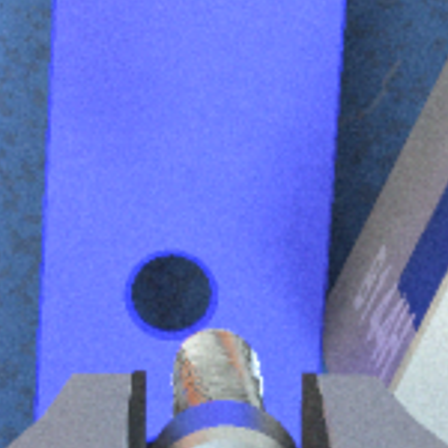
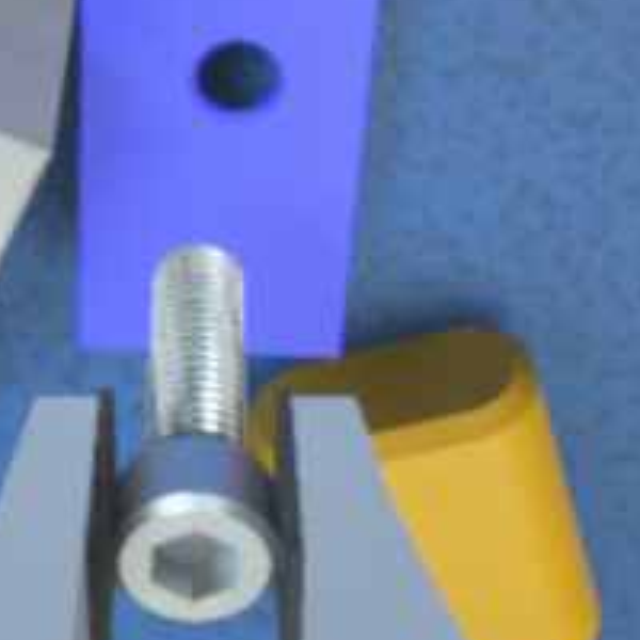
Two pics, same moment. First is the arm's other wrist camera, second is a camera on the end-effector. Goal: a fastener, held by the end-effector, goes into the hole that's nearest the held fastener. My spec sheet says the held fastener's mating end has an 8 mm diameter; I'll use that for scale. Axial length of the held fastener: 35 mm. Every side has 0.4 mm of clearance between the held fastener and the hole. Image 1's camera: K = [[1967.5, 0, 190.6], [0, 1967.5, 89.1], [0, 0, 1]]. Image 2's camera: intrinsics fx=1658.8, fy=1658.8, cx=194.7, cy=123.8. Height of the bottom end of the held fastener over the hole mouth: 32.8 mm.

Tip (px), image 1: (215, 367)
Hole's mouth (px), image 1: (171, 295)
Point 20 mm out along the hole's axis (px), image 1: (170, 348)
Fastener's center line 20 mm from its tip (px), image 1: (221, 440)
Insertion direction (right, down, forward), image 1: [-0.01, -0.16, 0.99]
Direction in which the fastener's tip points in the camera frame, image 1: [-0.01, -0.16, 0.99]
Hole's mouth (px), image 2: (237, 81)
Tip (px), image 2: (197, 278)
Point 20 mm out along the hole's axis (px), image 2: (241, 182)
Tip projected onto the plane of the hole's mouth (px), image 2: (198, 98)
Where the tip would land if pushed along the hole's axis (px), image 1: (209, 277)
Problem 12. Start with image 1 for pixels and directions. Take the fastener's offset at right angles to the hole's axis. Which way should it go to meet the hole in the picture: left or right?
Left
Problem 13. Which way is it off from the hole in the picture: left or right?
Right
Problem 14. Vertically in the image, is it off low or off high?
High
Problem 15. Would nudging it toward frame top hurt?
Yes
